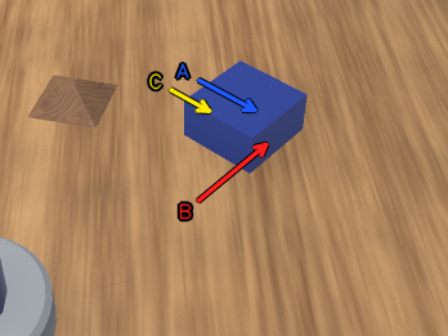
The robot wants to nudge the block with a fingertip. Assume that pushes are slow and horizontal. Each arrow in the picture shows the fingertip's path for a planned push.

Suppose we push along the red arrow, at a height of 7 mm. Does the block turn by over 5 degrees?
Yes.
